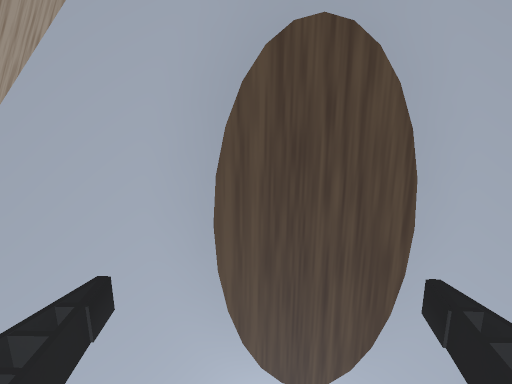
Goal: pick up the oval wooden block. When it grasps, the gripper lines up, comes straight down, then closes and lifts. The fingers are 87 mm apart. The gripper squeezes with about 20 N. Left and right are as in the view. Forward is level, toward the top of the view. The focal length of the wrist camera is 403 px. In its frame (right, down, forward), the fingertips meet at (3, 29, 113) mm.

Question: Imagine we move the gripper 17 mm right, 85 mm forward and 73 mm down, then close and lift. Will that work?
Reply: No
